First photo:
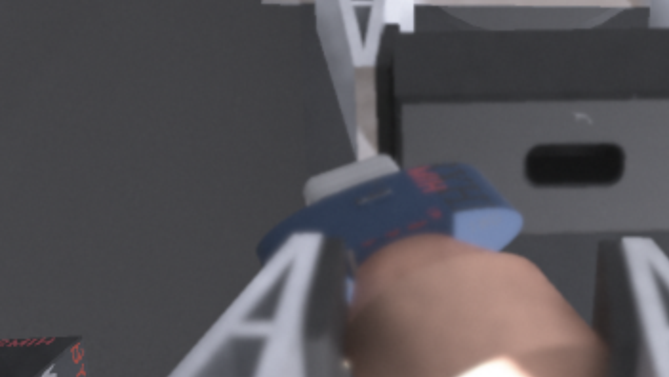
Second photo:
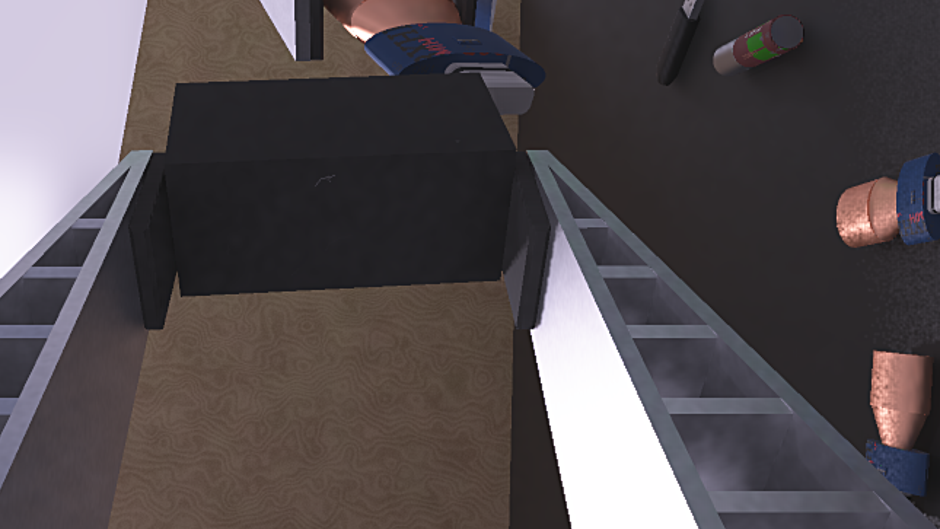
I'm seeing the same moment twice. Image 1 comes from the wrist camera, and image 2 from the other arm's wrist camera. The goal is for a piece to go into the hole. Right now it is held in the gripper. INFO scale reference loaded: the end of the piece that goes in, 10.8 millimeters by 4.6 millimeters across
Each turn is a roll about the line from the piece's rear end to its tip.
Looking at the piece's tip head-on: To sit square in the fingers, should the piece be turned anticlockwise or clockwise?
Anticlockwise
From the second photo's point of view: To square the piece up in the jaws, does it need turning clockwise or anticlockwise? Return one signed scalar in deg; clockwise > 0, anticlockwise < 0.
-11
